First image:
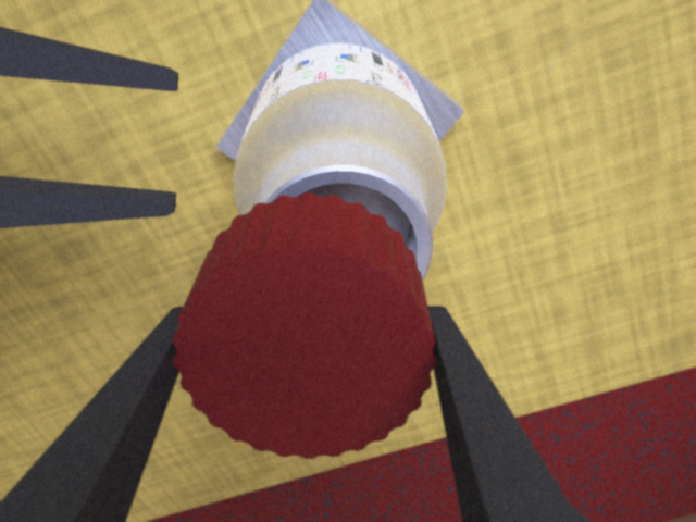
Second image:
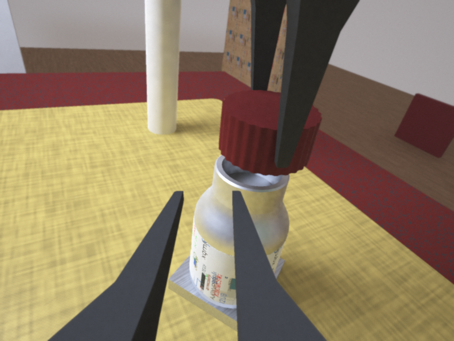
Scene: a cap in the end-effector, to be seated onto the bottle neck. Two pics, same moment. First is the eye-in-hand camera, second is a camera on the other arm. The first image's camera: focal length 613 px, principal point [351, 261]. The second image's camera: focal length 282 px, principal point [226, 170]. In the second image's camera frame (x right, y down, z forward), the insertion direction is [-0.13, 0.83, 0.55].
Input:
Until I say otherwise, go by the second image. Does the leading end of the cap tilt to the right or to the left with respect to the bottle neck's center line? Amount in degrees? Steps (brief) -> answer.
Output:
Leading end at [263, 149]
20 mm back along its center line: [270, 114]
If it were straight, that would be at [271, 114]
The difference has a component of 1.2 px to the left
At about 2.01 px/mm, that's 1.2 / 2.01 = 0.6 mm
Its back end leans asin(0.6 / 20) = 2° that way, so its leading end points to the right
Answer: 2° right
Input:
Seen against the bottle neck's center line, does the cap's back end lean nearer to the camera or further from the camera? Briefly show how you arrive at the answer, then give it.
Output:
Leading end at [263, 149]
20 mm back along its center line: [270, 114]
If it were straight, that would be at [271, 114]
The difference has a component of 0.5 px nearer to the camera
At about 0.72 px/mm, that's 0.5 / 0.72 = 0.7 mm
Its back end leans asin(0.7 / 20) = 2° that way, so its leading end points further from the camera
Answer: nearer
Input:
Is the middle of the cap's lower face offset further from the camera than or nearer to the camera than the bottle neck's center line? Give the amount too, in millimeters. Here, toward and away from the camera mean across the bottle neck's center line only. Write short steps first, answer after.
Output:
The second image: leading end at [263, 149], bottle neck at [252, 167]
The first image: leading end at [312, 296], bottle neck at [342, 252]
Let g be the gap along the axis, d the offset away from the second image's camera, and s the offset to the right in the second image
s ≈ 3.8 mm
In the second image it looks 10.9 mm out along the axis: 0.85 g + 0.52 d - 0.01 s = 10.9
In the first image it looks -6.8 mm across the axis (right is positive): 0.94 d - 0.35 s = -6.8
Solving: g = 16.4 mm, d = -5.8 mm
Answer: 5.8 mm nearer
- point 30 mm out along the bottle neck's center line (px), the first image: [343, 326]
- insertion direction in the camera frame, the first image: [-0.03, -0.50, 0.86]
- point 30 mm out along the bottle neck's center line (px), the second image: [262, 120]
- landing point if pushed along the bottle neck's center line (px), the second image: [257, 174]
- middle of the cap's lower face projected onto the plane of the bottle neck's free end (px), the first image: [314, 259]
